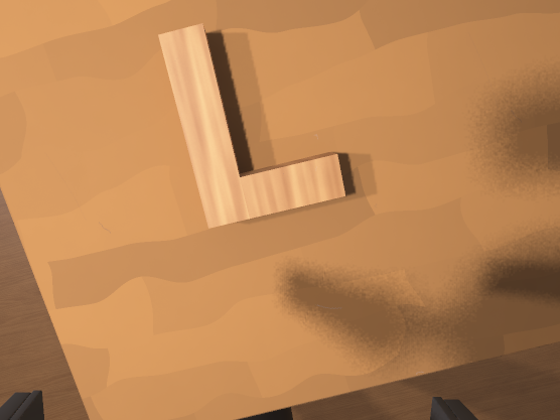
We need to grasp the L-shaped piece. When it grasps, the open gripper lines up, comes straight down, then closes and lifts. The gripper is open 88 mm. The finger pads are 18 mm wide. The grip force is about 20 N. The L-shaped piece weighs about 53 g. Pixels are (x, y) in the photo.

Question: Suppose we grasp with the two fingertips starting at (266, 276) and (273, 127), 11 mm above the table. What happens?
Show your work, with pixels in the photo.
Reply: Way in: clear.
The fingers overlap it by 13 mm from their tips.
Width at the pads: 26 mm
Once gripped, the pads press on it head-on.
Weight: about 53 g
Center of mass: (236, 149), 30 mm horizontally from the middle of where it's gripped
The pads can hold that.
Answer: It's held firmly, and lifts cleanly.
